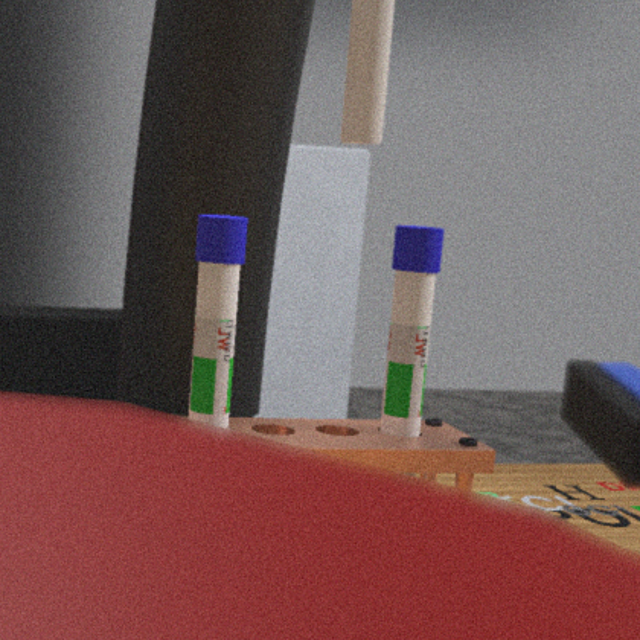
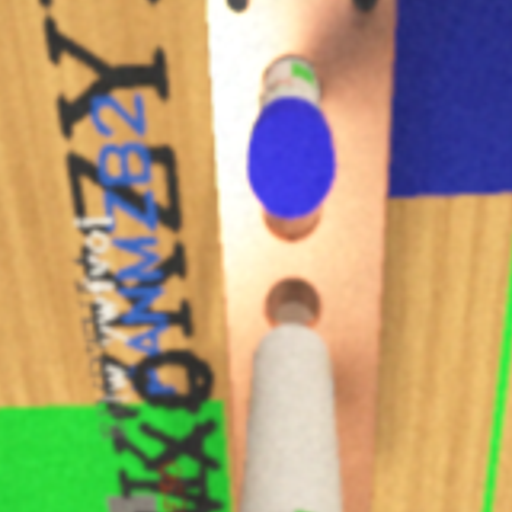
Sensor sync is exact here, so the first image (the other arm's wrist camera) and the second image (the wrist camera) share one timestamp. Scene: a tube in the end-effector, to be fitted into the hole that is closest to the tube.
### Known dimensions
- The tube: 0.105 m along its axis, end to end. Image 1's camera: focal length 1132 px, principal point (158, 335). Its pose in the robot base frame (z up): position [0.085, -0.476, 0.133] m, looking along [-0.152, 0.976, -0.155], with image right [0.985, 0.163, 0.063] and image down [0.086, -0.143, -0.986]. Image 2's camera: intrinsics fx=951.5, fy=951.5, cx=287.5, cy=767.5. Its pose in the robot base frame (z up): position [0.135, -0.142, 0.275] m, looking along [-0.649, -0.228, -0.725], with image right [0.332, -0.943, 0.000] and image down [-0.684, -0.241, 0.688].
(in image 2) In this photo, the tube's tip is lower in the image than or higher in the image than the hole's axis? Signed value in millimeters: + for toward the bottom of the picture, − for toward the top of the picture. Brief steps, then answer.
Tip at (291, 363), hole at (291, 208)
Gap along the axis ≈ 80.2 mm
Pushed straight in, it lands at (290, 211)
Its miss has a component of 3.2 px toward the bottom of the picture
Scale that way ≈ 5.62 px/mm
Offset = 3.2 / 5.62 = 0.6 mm
Answer: 0.6

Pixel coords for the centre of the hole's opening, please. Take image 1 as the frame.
(337, 430)

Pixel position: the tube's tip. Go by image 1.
(360, 143)

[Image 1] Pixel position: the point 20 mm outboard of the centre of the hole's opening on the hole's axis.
(343, 361)

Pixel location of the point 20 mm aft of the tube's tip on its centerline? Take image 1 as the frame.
(367, 67)

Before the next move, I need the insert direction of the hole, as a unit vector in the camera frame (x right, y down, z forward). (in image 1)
[-0.06, 0.99, 0.15]

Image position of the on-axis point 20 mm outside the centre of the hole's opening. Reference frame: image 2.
(291, 236)

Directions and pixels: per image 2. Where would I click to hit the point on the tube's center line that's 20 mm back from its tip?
(291, 424)

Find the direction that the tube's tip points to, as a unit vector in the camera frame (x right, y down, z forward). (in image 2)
[0.00, -0.69, 0.73]

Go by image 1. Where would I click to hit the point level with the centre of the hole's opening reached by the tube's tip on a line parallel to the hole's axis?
(335, 430)
